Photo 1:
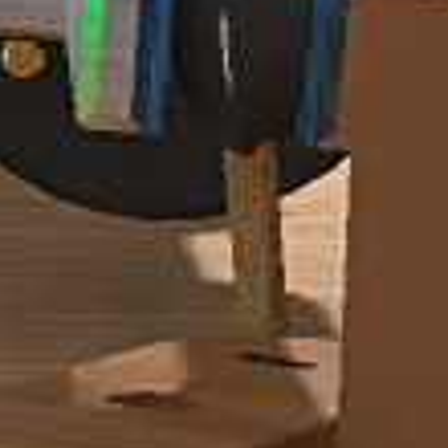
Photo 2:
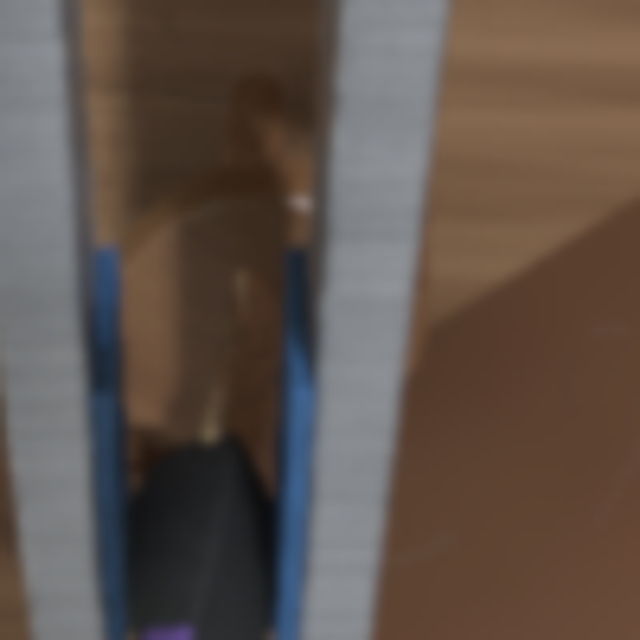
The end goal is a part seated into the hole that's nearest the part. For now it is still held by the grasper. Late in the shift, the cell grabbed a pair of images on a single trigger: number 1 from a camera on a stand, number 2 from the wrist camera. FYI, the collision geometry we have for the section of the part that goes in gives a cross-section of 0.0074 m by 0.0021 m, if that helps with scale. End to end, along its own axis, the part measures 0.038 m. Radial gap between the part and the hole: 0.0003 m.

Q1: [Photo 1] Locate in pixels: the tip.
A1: (263, 327)
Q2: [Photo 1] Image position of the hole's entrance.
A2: (277, 361)
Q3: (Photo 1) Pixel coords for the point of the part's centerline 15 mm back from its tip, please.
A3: (250, 168)
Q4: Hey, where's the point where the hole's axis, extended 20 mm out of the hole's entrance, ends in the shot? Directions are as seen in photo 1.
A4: (286, 136)
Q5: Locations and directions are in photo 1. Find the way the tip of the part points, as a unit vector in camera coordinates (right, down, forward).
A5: [0.08, 0.90, 0.43]
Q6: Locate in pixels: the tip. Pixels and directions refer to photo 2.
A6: (262, 297)
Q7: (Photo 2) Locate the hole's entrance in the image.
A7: (274, 316)
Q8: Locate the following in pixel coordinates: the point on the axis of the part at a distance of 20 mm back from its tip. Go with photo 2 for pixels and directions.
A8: (220, 486)
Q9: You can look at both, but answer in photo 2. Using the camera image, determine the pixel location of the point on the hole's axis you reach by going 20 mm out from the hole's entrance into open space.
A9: (266, 477)
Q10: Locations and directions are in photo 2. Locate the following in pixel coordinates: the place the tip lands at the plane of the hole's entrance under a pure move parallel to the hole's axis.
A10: (263, 280)
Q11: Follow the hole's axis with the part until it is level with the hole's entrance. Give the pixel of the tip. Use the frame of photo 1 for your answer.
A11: (262, 352)
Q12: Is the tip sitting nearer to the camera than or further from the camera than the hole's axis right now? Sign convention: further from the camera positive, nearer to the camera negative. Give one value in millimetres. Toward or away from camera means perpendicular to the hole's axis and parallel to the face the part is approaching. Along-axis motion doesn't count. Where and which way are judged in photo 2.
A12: -3.7
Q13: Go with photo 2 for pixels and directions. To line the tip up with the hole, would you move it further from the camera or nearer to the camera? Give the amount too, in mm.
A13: Further, 3.7 mm
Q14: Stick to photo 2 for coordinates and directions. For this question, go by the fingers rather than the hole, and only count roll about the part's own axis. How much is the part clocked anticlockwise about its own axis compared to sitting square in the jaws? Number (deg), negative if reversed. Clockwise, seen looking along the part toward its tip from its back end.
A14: 25
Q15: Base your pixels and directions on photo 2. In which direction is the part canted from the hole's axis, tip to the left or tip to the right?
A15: Right
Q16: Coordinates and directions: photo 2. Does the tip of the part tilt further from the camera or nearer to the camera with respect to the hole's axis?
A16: Nearer
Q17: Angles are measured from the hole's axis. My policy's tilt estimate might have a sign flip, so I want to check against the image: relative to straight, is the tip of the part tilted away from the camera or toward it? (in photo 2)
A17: The tip is tilted toward the camera.
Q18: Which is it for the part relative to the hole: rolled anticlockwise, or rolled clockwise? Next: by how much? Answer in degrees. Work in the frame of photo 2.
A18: Clockwise, 31°
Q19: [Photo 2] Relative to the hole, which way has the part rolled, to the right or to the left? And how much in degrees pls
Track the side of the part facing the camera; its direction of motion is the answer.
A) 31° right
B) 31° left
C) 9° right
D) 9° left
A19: A
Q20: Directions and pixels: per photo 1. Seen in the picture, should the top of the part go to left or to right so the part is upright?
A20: right
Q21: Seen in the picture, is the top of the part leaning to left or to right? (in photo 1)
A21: left
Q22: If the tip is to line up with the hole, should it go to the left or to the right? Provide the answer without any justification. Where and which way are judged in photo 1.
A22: Right
